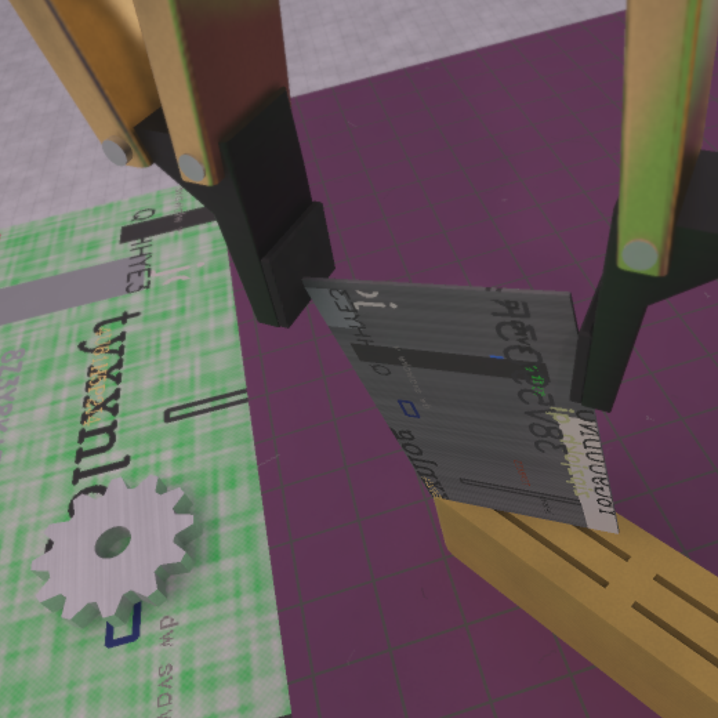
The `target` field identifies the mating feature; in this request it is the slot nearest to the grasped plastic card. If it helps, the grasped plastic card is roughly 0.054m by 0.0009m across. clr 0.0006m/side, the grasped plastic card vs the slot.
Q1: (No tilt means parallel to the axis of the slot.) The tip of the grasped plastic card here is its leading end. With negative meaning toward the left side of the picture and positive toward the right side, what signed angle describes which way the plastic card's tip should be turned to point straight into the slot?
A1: -9°
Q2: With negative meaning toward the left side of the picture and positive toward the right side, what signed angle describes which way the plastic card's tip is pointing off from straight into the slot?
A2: +9°
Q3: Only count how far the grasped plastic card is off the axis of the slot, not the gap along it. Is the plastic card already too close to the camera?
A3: Yes
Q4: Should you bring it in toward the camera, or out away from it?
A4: Out away from it
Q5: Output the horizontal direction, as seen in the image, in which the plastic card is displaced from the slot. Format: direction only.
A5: left
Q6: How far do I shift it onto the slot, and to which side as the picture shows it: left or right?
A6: 1.5 mm to the right
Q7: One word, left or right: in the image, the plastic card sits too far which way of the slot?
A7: left
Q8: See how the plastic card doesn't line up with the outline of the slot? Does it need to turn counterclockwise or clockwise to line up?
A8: clockwise
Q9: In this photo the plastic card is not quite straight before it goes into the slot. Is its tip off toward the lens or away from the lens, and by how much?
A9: Away from the lens, 2°
